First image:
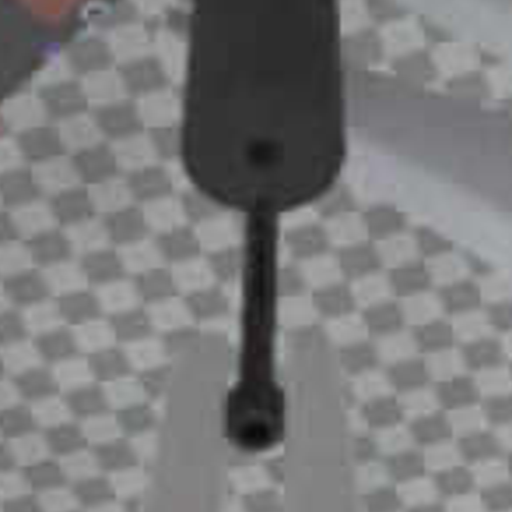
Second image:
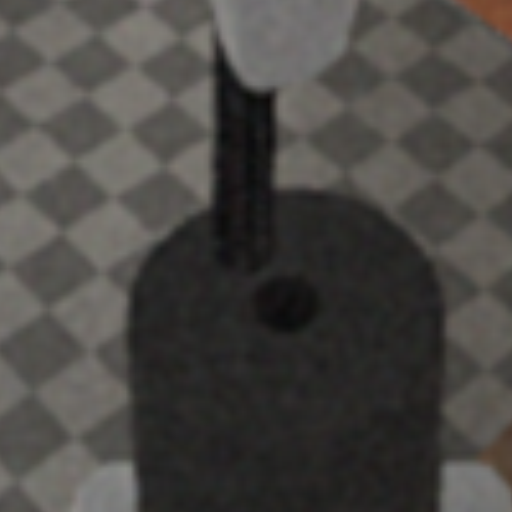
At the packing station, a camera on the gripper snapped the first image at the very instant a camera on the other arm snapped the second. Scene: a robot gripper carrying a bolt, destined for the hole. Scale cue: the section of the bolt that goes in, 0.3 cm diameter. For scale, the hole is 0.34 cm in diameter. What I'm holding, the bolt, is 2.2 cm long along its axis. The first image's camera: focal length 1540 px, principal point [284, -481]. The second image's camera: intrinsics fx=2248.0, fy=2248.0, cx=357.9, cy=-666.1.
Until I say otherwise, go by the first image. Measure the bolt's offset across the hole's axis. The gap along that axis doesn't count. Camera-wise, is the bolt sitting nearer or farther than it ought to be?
farther
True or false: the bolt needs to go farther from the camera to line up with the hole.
False
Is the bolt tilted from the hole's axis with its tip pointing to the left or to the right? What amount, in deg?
Right, 1°
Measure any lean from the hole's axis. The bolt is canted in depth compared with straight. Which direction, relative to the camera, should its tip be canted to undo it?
Toward the camera
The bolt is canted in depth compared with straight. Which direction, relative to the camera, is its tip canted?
Away from the camera
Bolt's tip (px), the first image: [262, 208]
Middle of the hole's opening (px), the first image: [263, 154]
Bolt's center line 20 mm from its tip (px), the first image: [255, 405]
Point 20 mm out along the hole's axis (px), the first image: [260, 346]
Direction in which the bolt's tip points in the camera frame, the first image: [0.01, -0.34, 0.94]
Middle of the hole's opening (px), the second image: [285, 303]
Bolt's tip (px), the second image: [242, 253]
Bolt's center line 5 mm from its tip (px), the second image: [243, 170]
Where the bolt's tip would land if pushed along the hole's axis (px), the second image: [244, 317]
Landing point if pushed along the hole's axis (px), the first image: [262, 172]
